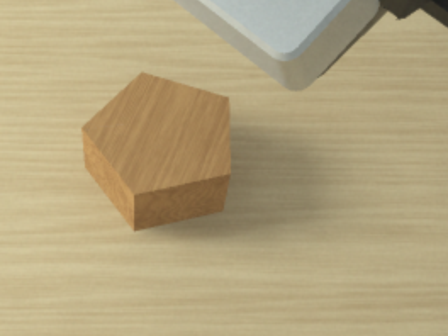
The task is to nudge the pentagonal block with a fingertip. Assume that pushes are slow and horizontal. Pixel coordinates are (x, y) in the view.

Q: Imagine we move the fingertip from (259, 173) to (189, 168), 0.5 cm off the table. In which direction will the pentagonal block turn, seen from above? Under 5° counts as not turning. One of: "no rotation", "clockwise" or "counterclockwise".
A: no rotation
